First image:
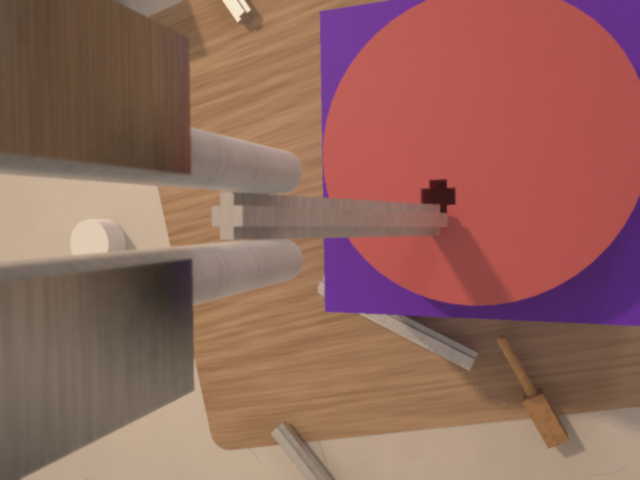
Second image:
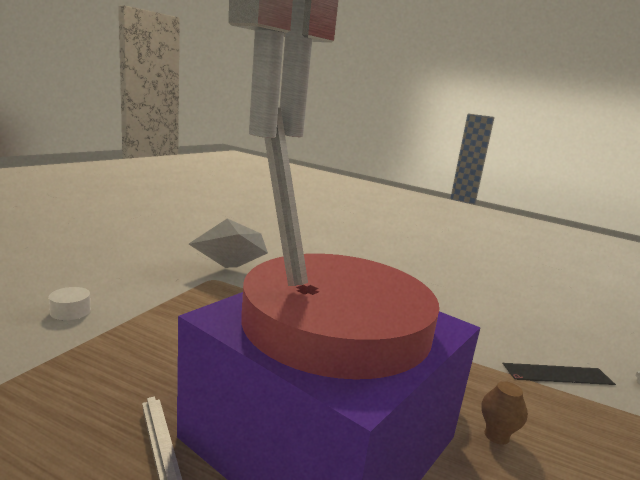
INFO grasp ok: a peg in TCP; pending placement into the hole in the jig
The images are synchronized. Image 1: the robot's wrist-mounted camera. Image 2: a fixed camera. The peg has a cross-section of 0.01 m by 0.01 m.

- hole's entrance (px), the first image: [438, 196]
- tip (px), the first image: [433, 220]
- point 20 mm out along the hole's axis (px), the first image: [427, 194]
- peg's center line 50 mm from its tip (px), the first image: [337, 218]
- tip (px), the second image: [298, 283]
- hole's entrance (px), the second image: [307, 289]
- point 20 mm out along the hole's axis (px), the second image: [311, 253]
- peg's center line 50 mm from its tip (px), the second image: [282, 185]
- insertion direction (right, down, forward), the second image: [-0.11, 0.94, 0.32]
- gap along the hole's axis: 5 mm
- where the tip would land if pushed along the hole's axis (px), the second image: [297, 293]
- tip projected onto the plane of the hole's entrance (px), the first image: [436, 220]
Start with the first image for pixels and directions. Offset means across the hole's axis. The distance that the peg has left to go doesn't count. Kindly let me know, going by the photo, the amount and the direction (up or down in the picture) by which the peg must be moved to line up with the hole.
Up, 8 mm
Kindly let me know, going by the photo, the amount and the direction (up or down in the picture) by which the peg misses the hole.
Down, 8 mm
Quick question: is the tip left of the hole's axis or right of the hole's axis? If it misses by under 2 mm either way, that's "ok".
ok
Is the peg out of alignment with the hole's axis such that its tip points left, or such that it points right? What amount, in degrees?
right, 20 degrees
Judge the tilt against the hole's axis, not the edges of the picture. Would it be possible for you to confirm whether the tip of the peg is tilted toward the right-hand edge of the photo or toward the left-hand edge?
It is tilted toward the right-hand edge.
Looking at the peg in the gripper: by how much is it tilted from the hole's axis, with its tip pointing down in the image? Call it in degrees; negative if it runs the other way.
1
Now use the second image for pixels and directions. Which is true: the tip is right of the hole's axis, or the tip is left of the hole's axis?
left
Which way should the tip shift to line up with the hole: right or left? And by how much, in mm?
right, 5 mm
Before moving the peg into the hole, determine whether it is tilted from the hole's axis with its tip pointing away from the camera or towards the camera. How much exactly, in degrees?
towards, 14 degrees
